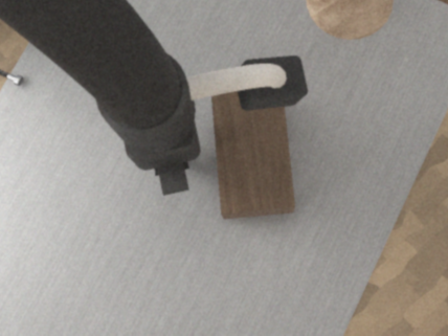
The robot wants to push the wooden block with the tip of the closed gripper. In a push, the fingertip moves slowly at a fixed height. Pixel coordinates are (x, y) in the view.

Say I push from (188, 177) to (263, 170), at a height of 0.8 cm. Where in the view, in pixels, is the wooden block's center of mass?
(252, 154)

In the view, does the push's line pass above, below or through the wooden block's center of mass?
Below it

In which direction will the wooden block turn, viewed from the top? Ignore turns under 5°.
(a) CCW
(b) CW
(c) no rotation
a
